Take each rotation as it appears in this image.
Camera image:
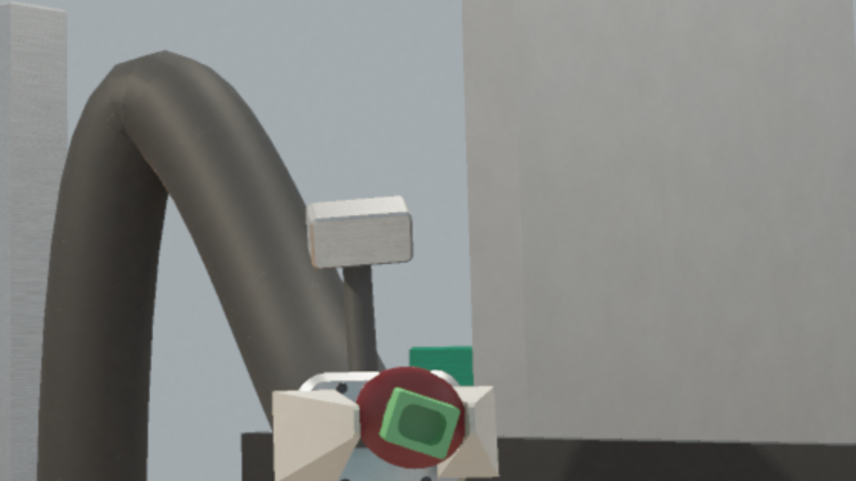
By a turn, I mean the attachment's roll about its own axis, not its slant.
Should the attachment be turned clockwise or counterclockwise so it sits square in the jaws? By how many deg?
Counterclockwise, 19°
